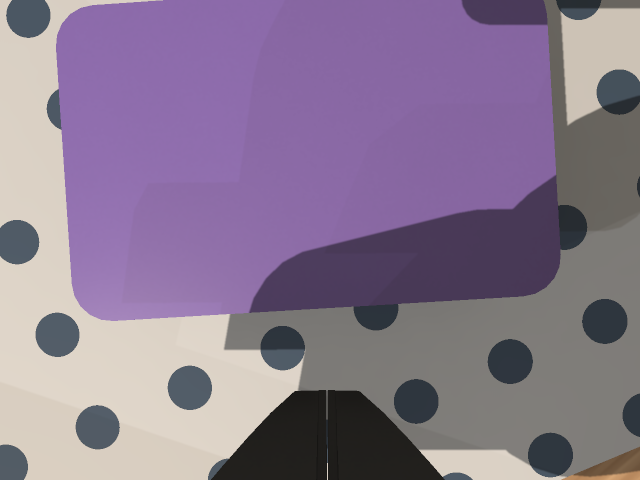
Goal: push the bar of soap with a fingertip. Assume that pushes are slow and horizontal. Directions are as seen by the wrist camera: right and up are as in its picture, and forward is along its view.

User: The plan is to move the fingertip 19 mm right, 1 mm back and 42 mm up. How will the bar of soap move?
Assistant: It slides, and turns counterclockwise by about 25° (seen from above).

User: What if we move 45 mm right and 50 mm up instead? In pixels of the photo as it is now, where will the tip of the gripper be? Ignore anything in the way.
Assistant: (544, 156)

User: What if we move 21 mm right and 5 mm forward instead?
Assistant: (423, 389)
